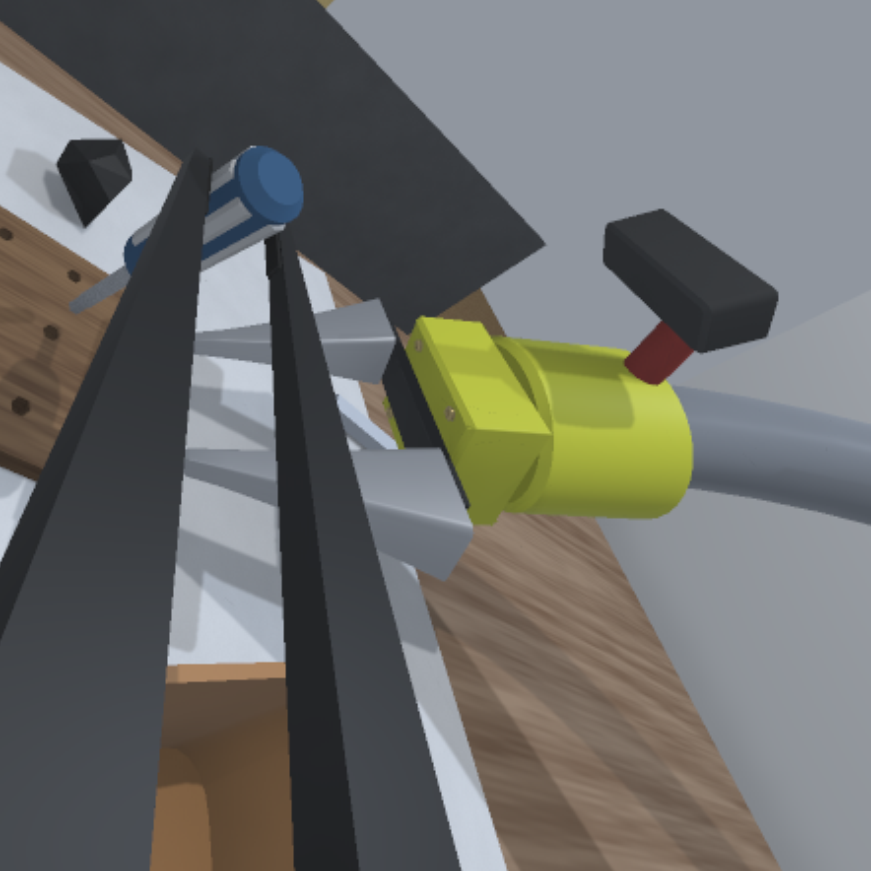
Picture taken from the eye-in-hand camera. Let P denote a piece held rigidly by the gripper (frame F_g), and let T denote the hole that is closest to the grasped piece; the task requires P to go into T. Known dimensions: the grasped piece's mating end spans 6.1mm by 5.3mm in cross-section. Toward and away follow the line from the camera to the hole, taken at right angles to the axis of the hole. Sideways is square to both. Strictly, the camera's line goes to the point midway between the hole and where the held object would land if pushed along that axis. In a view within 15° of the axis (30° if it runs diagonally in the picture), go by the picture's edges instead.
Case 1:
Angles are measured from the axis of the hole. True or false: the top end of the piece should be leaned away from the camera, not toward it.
True
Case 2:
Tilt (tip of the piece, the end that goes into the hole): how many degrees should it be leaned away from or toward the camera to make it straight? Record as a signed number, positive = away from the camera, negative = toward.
-23°
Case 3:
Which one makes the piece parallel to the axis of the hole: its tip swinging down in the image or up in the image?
down
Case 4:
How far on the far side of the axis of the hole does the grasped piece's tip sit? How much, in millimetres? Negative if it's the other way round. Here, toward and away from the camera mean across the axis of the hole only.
2
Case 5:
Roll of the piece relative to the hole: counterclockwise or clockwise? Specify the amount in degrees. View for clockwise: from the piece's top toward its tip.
Unclear from this view: somewhere between 33° clockwise and 5° counterclockwise. I'd look again from closer, or from another side.
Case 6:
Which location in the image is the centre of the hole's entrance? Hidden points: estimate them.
(51,331)
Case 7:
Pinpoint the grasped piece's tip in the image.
(75,306)
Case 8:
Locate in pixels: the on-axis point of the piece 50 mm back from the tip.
(135,269)
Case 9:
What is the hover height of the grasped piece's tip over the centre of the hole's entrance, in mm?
16 mm
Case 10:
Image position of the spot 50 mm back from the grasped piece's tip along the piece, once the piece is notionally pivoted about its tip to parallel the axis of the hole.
(157,229)
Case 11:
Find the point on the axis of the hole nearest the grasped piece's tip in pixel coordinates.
(74,310)
